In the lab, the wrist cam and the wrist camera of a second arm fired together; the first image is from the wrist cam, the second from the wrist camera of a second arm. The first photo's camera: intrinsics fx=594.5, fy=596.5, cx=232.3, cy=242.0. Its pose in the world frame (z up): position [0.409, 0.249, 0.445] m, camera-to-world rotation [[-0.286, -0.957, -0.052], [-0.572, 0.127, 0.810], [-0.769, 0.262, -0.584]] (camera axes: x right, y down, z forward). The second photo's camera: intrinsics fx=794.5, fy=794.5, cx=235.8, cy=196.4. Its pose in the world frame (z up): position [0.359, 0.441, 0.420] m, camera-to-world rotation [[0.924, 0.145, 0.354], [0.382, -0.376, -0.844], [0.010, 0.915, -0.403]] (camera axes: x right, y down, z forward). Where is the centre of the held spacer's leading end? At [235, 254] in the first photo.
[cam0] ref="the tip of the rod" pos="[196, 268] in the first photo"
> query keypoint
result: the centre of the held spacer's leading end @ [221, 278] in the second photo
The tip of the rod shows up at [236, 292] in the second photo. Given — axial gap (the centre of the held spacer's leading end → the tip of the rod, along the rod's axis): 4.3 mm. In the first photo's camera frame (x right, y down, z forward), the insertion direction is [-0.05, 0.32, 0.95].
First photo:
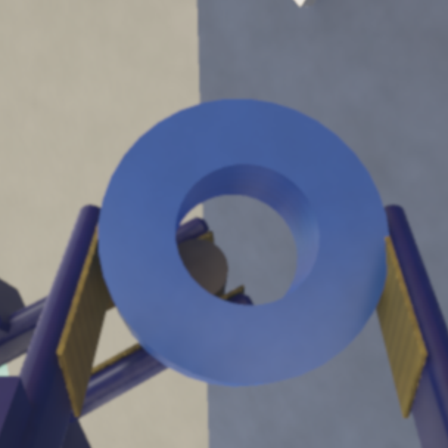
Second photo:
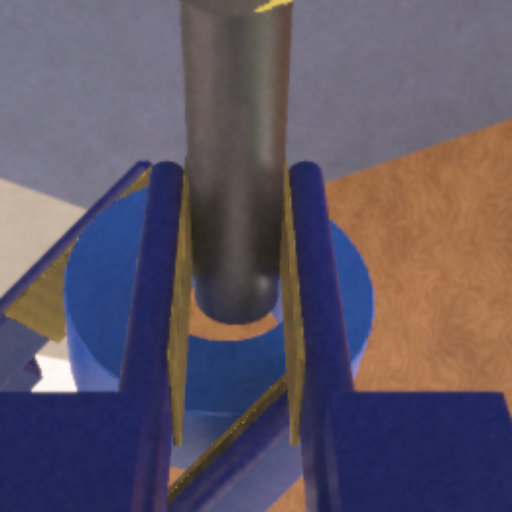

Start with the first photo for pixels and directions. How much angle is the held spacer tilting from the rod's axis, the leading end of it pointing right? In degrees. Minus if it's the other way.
-5
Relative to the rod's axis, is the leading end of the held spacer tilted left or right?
Left
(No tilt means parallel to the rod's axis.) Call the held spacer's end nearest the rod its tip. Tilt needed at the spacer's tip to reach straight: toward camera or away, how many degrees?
Toward, 4°
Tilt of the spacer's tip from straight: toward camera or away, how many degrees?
Away, 4°
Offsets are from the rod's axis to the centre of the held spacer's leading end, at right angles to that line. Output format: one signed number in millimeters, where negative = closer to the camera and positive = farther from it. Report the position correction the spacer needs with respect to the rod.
-2
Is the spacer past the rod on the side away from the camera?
Yes
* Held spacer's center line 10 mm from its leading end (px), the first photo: [243, 240]
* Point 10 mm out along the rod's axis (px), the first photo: [196, 252]
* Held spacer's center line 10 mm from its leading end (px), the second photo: [216, 320]
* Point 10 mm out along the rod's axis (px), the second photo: [236, 338]
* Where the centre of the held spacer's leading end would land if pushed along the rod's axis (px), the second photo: [221, 258]
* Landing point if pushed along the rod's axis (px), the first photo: [234, 261]
